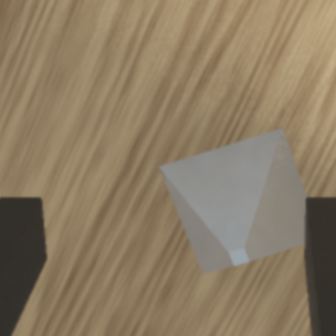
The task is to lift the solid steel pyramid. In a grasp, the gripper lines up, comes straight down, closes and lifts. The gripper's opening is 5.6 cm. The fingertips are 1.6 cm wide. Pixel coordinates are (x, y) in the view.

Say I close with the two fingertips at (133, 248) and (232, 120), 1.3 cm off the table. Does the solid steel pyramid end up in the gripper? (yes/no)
no
